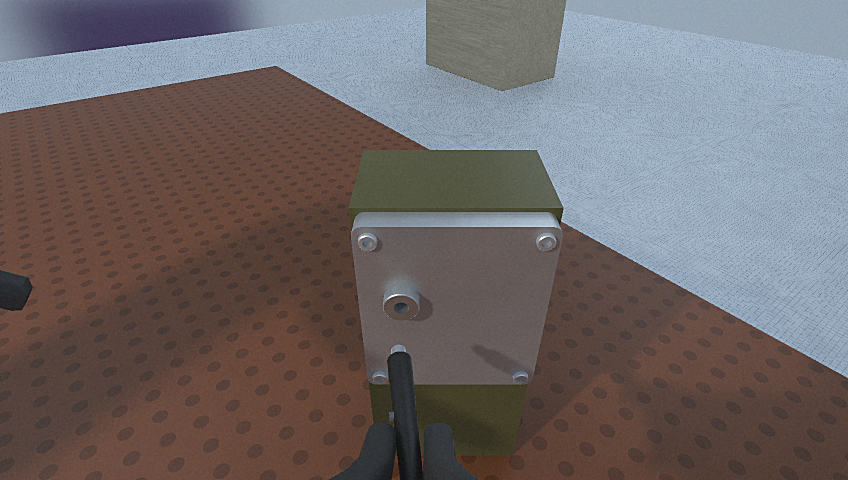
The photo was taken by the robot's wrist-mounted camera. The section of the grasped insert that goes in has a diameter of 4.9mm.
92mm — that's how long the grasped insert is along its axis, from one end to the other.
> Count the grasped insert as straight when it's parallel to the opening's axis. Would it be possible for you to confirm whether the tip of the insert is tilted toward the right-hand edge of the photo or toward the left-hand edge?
It is tilted toward the left-hand edge.
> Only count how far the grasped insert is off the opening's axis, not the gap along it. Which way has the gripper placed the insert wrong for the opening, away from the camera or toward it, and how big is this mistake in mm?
Toward the camera, 1 mm.
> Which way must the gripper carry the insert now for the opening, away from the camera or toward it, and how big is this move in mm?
Away from the camera, 1 mm.
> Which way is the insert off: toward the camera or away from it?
Toward the camera, 1 mm.
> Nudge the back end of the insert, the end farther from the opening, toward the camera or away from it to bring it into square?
Away from it
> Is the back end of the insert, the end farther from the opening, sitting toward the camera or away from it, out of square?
Toward the camera
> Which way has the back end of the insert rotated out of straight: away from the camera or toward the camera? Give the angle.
Toward the camera, 9°
